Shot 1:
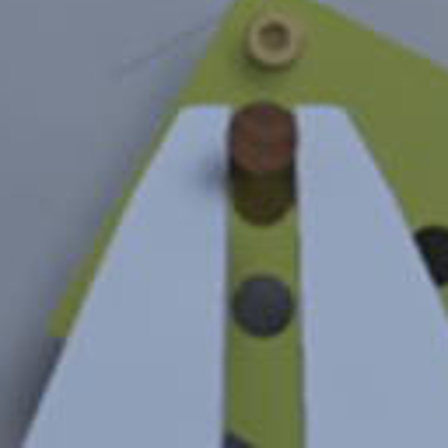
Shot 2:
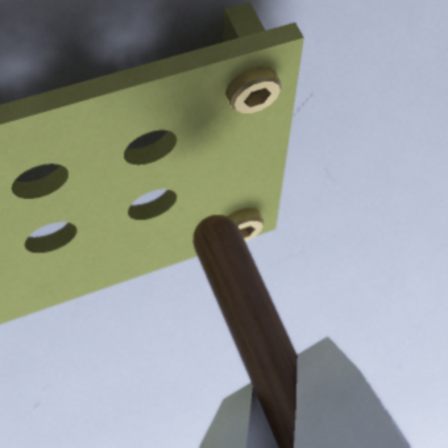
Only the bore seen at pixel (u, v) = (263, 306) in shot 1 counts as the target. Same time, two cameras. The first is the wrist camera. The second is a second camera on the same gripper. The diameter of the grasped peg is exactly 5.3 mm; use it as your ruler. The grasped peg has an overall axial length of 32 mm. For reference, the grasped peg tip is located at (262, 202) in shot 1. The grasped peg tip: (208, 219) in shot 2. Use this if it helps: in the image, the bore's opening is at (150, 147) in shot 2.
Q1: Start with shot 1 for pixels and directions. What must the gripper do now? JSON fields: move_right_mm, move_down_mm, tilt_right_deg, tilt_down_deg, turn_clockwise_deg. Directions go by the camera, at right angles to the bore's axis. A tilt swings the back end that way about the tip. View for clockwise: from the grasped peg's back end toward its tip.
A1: {"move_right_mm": 0.1, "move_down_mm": 8.8, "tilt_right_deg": 0, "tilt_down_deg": 1, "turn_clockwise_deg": 0}
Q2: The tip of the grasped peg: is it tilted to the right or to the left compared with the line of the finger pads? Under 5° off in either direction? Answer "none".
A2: none
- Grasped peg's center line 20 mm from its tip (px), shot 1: (262, 164)
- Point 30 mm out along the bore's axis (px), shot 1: (264, 276)
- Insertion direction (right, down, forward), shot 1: [0.00, 0.21, 0.98]
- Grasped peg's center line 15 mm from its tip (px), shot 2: (262, 341)
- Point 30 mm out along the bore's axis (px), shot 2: (260, 410)
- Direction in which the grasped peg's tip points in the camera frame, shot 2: [-0.41, -0.74, 0.53]
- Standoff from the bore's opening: 6.1 mm
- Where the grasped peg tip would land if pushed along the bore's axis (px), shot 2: (188, 174)
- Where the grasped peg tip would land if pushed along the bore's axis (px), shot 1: (261, 211)
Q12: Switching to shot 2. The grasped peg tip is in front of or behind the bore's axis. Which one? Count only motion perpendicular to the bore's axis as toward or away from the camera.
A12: Behind
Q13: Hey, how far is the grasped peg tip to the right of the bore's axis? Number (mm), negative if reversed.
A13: +2.7
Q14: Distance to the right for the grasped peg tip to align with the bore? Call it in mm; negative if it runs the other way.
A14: -2.7
